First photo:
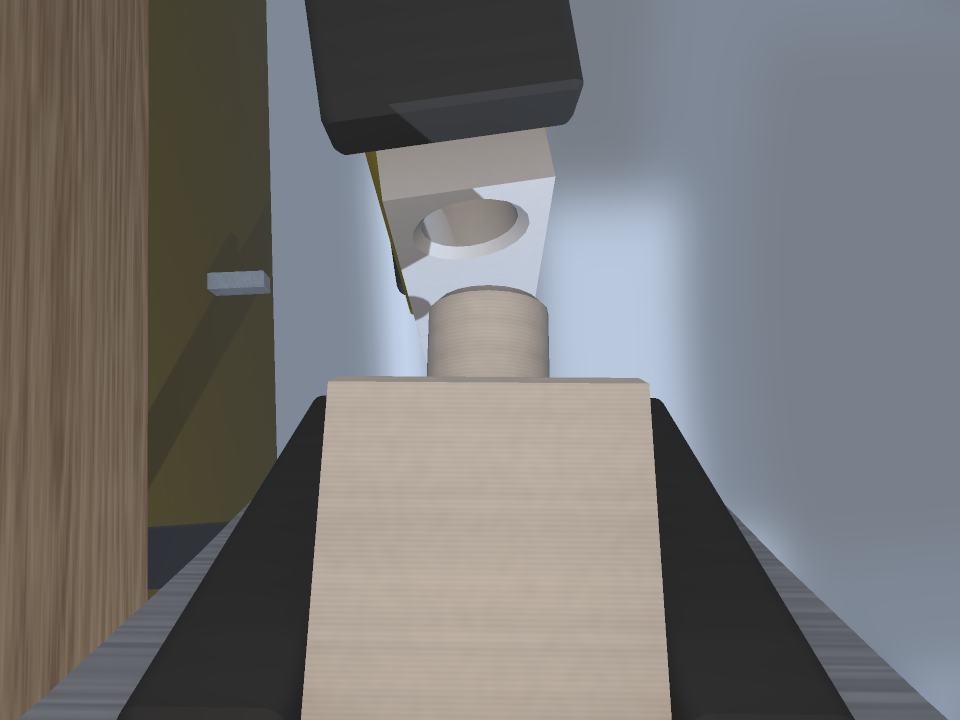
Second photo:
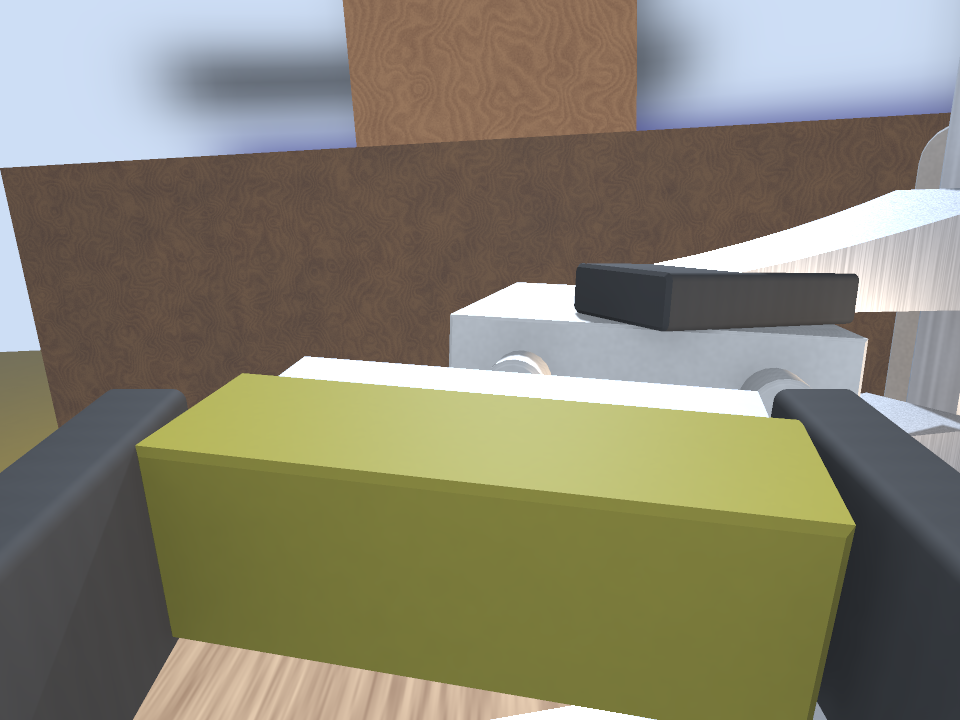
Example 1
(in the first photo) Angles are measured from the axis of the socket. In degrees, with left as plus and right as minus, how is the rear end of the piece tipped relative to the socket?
+10°

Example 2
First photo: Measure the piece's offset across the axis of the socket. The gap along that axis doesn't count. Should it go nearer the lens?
No

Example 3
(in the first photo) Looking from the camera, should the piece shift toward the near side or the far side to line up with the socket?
Far side

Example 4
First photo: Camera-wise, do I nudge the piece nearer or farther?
farther
